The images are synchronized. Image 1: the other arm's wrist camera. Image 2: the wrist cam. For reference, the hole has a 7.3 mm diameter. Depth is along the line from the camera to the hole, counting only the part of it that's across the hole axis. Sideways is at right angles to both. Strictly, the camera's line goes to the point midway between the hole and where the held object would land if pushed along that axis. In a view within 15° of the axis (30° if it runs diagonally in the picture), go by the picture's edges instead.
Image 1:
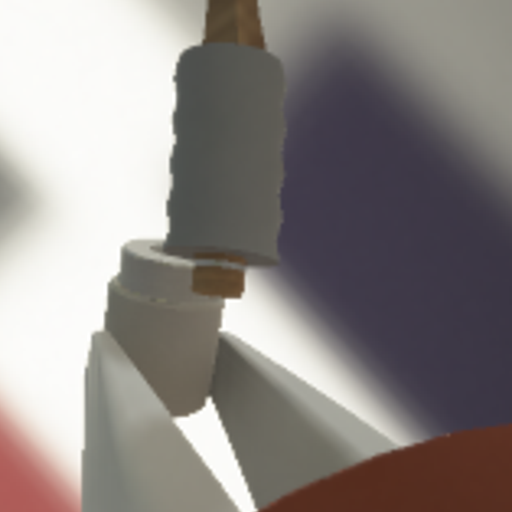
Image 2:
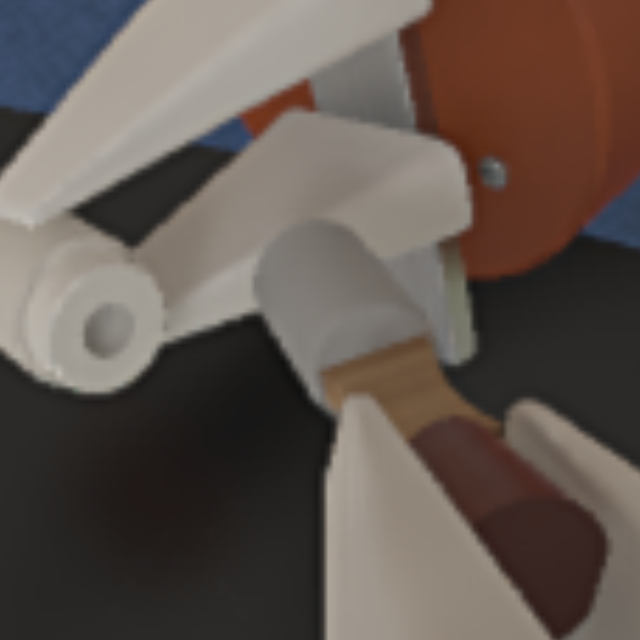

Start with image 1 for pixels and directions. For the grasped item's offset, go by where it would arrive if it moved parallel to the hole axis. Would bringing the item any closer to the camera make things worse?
Yes

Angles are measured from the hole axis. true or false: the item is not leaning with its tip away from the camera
true

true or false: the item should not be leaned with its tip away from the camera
false

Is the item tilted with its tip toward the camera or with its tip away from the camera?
It's tilted 22° with its tip toward the camera.

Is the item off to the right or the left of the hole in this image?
The right

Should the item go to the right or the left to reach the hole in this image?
The left

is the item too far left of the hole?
no

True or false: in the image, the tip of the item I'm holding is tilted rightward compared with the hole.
True

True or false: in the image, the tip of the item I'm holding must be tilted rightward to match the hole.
False
